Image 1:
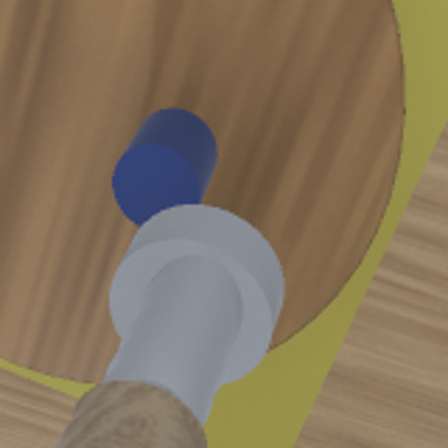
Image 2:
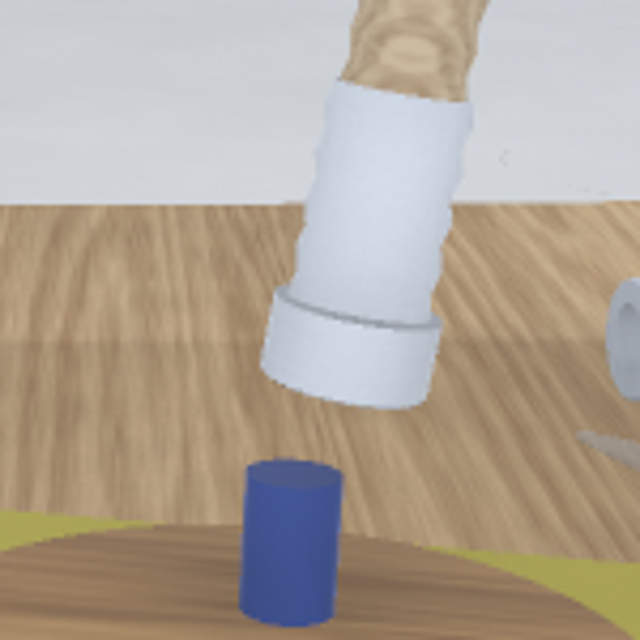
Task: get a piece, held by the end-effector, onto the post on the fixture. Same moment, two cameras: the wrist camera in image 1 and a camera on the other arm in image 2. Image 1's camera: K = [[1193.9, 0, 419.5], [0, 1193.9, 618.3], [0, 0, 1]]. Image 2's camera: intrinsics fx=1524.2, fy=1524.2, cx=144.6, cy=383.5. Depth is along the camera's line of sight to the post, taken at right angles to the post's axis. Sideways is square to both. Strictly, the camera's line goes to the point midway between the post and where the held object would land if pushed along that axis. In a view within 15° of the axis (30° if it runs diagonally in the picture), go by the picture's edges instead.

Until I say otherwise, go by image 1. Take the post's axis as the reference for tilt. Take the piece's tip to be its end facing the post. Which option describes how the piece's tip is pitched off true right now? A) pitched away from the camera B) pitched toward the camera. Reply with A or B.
B
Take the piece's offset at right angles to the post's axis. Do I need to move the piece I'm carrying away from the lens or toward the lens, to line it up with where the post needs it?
I need to move it toward the lens.
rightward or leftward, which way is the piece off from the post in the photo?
rightward
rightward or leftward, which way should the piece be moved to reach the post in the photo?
leftward
